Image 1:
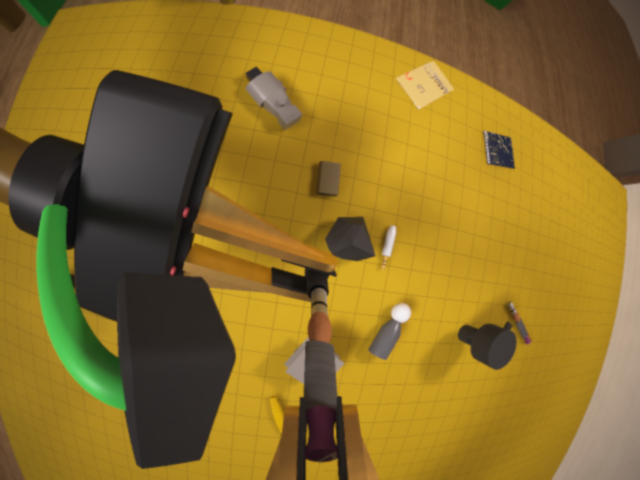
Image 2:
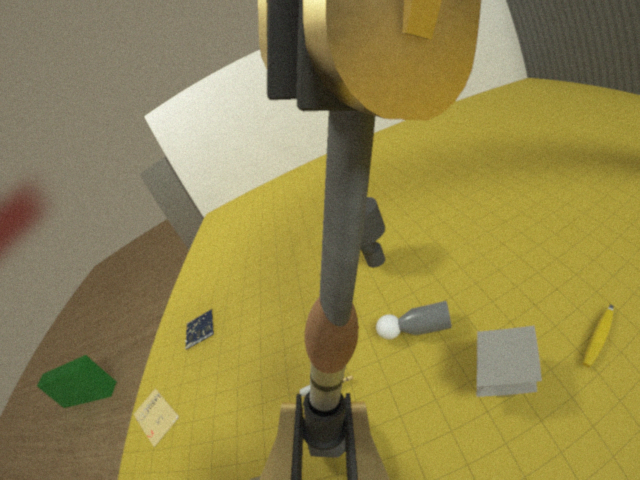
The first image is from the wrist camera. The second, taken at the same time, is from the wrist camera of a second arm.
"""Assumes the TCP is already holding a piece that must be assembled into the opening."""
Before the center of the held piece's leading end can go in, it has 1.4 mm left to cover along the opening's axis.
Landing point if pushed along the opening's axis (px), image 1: [318, 292]
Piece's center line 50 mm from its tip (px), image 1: [320, 367]
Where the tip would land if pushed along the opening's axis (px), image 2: [324, 400]
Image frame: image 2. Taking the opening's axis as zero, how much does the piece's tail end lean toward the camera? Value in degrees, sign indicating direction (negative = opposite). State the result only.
0
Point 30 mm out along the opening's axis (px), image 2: [326, 335]
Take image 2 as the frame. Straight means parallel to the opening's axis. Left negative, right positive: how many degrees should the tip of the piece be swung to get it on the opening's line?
2°
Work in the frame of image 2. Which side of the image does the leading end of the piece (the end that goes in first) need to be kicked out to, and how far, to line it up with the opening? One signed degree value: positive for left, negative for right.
-2°
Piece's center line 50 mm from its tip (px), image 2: [340, 241]
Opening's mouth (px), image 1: [317, 292]
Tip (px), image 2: [324, 398]
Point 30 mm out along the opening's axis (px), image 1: [319, 328]
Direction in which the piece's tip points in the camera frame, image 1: [-0.01, -0.41, 0.91]
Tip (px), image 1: [319, 294]
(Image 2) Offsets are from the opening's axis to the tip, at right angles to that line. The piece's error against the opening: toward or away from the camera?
Away
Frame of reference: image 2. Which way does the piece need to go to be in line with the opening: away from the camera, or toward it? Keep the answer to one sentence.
It needs to go toward the camera.
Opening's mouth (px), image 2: [324, 402]
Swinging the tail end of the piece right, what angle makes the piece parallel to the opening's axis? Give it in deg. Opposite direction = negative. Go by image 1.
1
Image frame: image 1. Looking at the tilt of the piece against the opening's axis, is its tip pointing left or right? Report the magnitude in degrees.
Right, 1°
